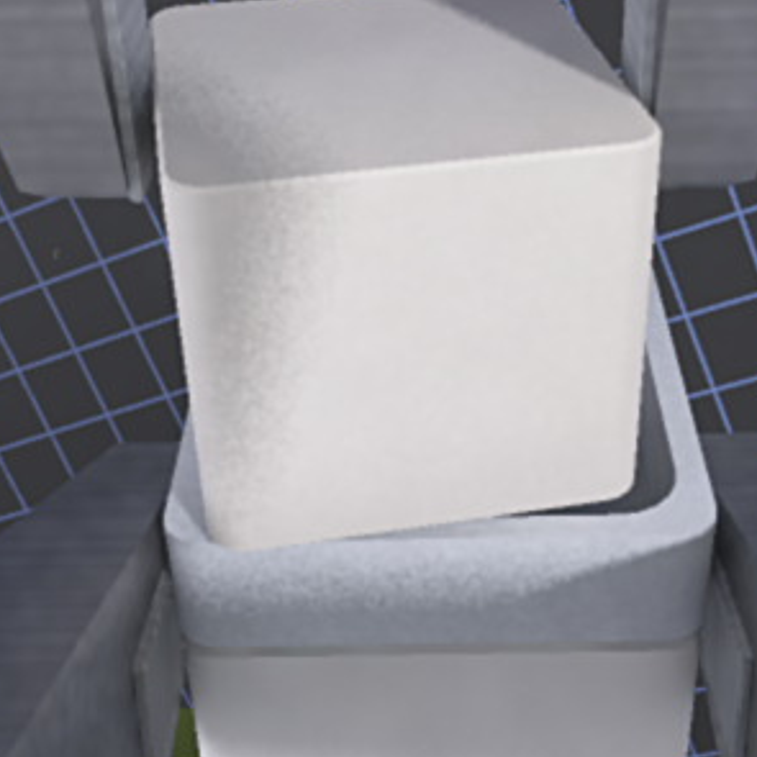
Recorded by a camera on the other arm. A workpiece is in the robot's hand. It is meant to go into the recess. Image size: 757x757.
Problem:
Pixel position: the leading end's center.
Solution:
[394, 400]
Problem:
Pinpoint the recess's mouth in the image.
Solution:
[437, 376]
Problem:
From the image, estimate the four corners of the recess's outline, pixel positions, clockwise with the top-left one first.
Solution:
[245, 269], [626, 263], [686, 513], [194, 521]
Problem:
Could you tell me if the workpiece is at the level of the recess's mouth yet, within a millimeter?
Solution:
yes
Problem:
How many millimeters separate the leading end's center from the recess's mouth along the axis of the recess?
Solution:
0.4 mm
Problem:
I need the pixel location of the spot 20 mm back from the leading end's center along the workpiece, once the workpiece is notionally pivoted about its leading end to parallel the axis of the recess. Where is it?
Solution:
[384, 135]
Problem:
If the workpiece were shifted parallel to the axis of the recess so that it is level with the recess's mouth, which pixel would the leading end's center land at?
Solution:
[394, 405]
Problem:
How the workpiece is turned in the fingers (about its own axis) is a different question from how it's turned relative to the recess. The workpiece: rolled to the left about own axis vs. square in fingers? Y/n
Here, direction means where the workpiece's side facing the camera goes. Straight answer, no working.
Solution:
no
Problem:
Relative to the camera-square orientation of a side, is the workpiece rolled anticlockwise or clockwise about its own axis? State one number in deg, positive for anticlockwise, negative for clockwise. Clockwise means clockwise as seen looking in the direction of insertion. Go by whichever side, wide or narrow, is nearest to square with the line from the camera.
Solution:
8.6
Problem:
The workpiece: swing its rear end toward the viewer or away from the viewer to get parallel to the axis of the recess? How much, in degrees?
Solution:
0.0°
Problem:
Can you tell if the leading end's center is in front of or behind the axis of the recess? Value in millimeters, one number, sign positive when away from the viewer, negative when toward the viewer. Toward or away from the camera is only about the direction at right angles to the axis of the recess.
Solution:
-3.4
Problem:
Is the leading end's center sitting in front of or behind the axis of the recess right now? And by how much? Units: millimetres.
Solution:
in front, 3.4 mm
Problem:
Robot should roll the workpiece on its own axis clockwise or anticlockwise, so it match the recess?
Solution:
clockwise
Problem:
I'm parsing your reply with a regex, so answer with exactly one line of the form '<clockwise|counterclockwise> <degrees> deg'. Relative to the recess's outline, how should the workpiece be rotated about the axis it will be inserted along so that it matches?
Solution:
clockwise 10.8 deg
